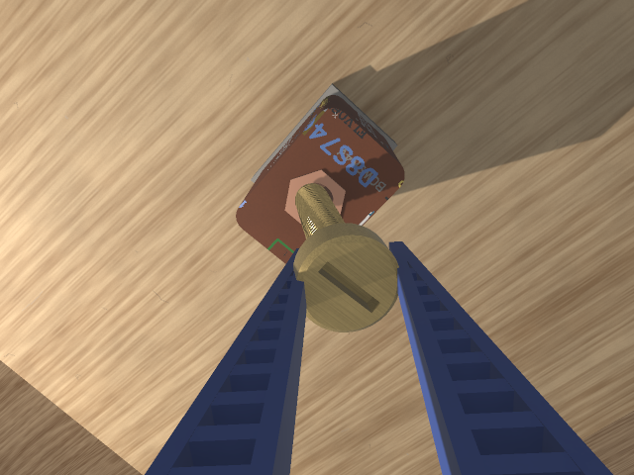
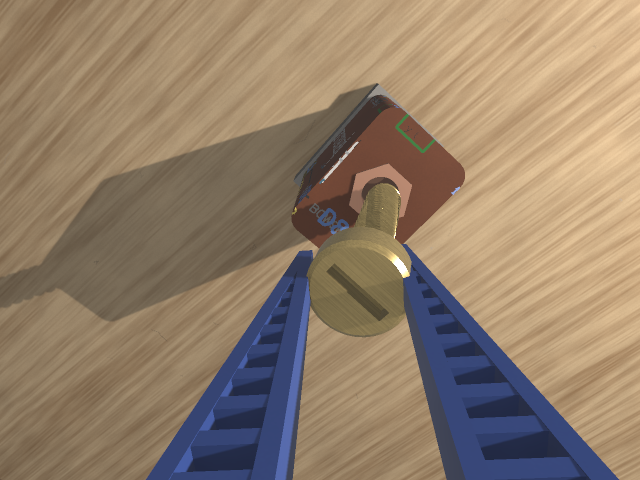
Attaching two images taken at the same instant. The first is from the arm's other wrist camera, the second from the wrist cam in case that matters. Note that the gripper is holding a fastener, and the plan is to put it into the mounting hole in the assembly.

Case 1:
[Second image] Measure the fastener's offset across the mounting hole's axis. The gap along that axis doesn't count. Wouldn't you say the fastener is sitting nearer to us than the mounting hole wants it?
No

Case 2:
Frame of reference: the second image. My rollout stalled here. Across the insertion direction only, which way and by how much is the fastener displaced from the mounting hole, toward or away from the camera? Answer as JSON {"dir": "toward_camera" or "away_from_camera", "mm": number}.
{"dir": "away_from_camera", "mm": 1.8}

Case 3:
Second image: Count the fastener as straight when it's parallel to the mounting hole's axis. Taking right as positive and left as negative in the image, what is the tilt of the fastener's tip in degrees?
8.9°

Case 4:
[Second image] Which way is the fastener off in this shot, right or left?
It's off to the right.
